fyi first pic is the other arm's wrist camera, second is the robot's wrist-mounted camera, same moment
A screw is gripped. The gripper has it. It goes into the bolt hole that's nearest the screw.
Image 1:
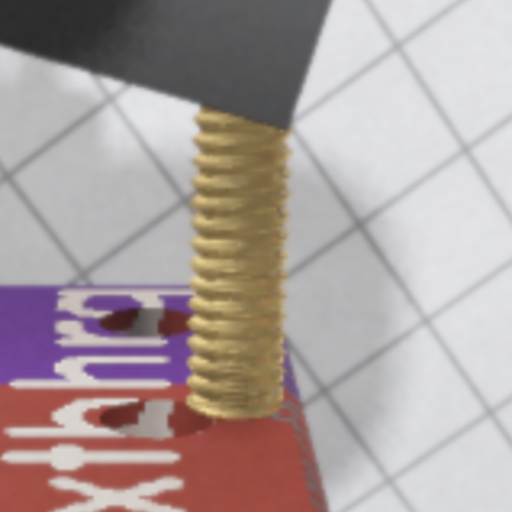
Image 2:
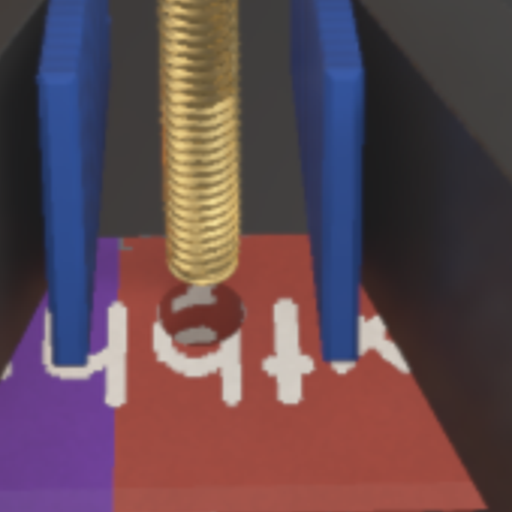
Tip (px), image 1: [234, 406]
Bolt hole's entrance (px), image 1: [156, 418]
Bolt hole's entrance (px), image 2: [201, 312]
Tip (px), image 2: [202, 260]
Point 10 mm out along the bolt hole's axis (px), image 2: [199, 224]
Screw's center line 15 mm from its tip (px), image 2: [200, 126]
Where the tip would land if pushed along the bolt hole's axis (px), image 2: [202, 267]
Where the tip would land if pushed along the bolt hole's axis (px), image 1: [234, 419]
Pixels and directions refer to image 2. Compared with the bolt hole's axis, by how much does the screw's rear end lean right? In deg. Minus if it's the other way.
0
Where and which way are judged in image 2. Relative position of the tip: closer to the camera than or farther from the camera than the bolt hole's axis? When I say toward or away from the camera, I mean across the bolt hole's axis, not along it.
Farther
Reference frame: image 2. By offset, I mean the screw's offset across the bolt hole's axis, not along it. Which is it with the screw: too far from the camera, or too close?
Too far from the camera, 5 mm.
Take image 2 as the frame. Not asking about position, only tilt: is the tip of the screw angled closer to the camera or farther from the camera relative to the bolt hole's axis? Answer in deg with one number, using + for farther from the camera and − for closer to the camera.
0
